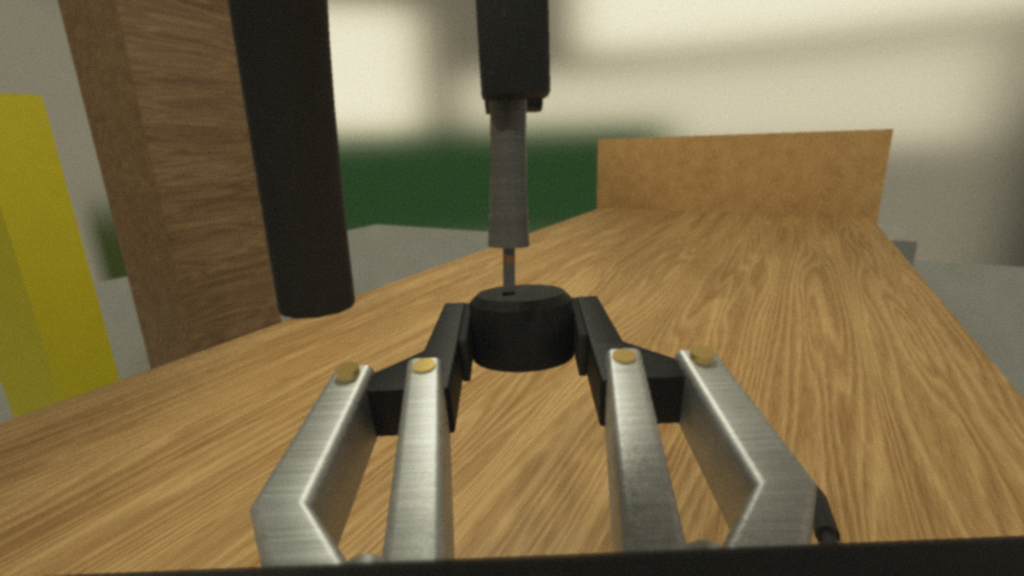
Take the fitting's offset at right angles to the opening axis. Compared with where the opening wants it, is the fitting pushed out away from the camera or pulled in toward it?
Pulled in

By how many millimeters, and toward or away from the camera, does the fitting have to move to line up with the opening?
24.6 mm away from the camera.

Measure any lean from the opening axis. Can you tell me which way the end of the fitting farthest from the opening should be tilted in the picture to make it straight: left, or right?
Left
